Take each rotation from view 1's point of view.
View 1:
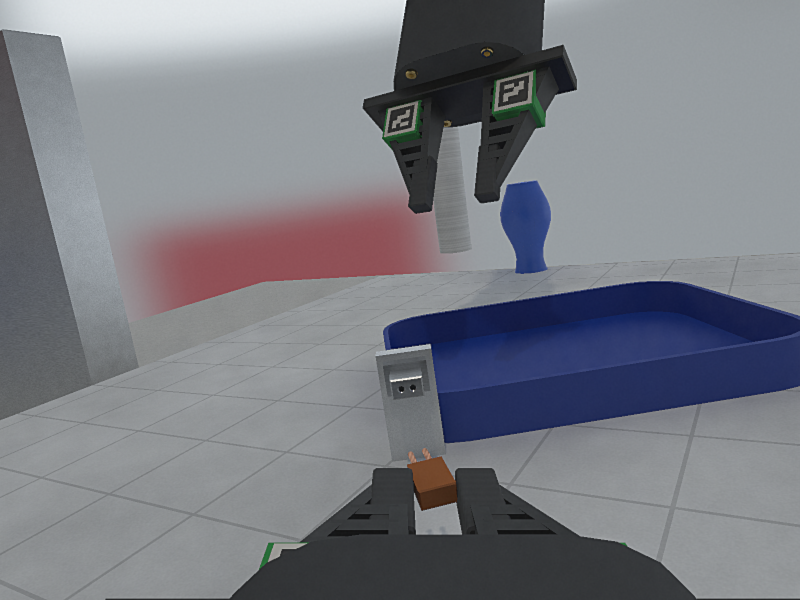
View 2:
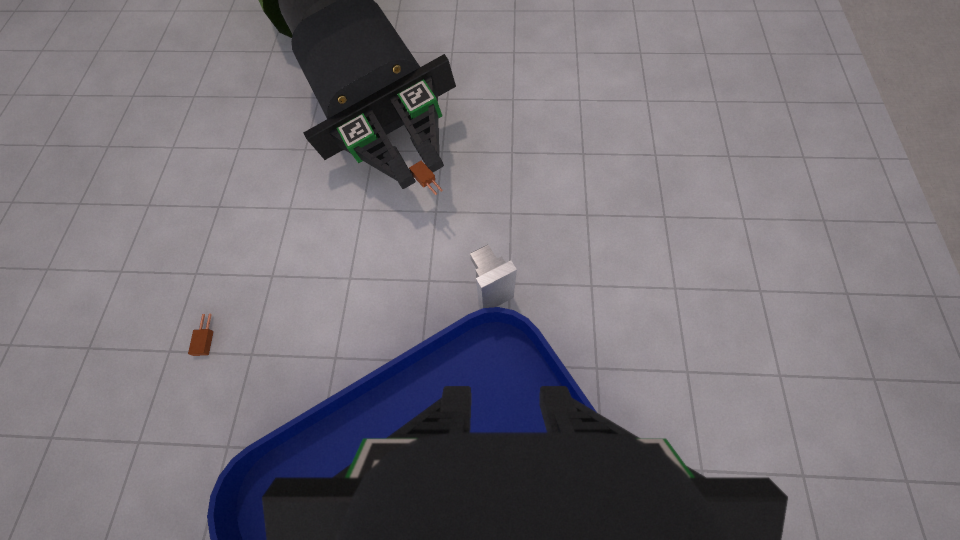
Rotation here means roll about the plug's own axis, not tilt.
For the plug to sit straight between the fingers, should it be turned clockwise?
Yes
